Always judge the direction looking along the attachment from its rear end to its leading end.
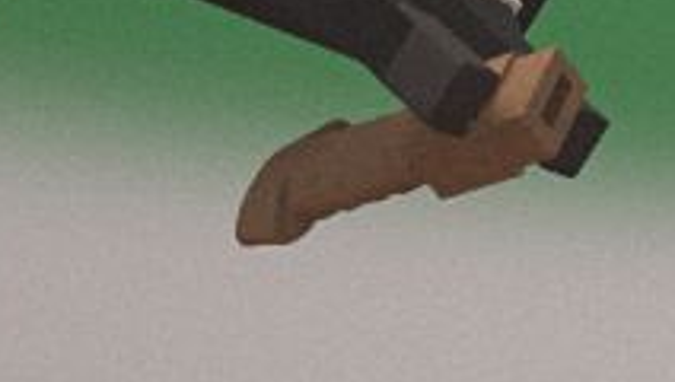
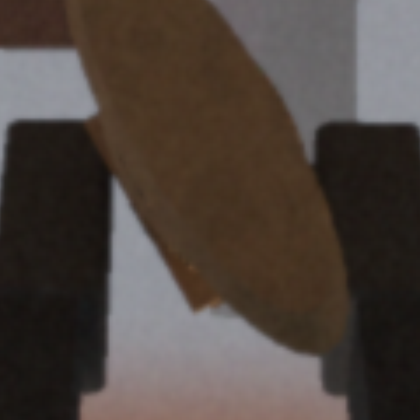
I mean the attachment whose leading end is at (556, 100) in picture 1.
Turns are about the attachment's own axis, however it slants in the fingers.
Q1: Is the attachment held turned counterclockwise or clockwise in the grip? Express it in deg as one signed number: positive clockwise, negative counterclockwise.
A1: -30

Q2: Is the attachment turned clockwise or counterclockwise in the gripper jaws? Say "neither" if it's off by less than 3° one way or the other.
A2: counterclockwise
